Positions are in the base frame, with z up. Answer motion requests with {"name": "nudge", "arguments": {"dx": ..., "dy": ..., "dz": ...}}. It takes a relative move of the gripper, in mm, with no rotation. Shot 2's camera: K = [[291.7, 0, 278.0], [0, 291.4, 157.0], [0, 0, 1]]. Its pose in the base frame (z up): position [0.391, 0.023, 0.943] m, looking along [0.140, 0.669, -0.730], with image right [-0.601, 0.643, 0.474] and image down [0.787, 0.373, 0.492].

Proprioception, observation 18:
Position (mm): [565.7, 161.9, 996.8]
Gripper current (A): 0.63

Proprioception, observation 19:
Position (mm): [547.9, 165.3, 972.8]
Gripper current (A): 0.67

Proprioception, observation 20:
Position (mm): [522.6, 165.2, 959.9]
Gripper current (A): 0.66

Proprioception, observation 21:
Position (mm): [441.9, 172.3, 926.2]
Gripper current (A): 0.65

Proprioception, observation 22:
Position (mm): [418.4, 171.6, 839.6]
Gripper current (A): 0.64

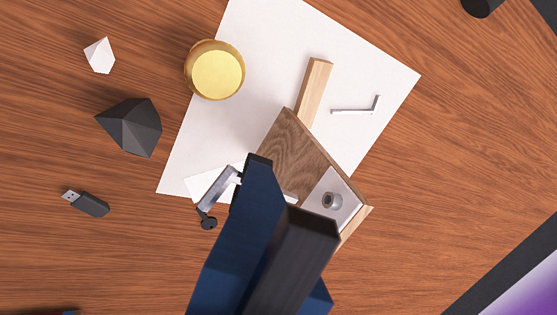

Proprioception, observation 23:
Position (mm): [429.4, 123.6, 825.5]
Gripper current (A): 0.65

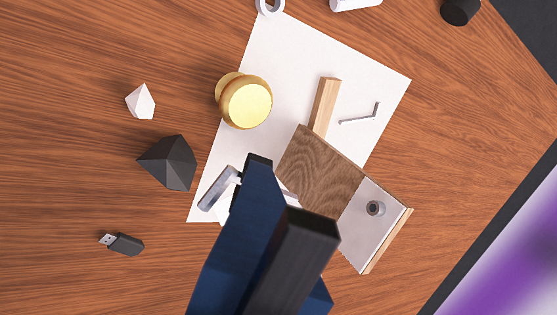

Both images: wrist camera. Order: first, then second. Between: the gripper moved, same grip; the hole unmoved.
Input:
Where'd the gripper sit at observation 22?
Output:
[418.4, 171.6, 839.6]
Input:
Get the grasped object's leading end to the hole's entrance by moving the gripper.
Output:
{"name": "nudge", "arguments": {"dx": -21.2, "dy": 83.1, "dz": 0.5}}
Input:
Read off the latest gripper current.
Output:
0.65 A
